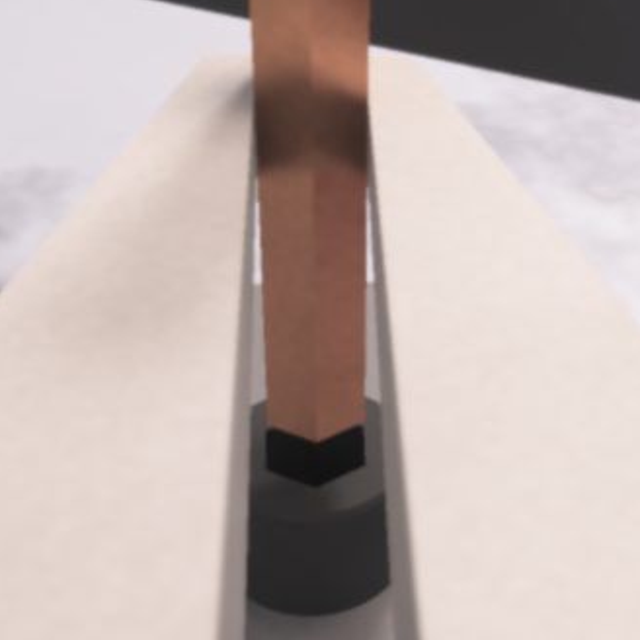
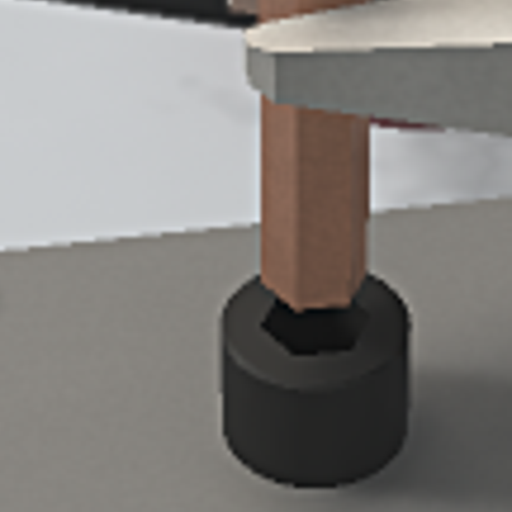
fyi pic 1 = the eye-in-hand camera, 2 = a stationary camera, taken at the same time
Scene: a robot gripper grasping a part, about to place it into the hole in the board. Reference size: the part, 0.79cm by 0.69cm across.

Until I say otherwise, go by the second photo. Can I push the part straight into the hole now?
Yes. It's lined up and straight, so slide it straight in.
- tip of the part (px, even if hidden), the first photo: (316, 409)
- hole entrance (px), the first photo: (315, 447)
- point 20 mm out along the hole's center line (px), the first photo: (311, 229)
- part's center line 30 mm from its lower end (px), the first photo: (310, 44)
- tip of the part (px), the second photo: (314, 281)
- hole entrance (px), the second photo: (315, 320)
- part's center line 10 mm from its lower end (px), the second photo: (315, 176)
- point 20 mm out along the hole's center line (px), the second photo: (316, 110)
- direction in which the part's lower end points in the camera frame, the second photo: [0.00, 0.78, 0.62]
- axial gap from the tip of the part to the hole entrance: 3.8 mm
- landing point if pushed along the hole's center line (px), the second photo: (314, 319)
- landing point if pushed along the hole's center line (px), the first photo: (316, 447)
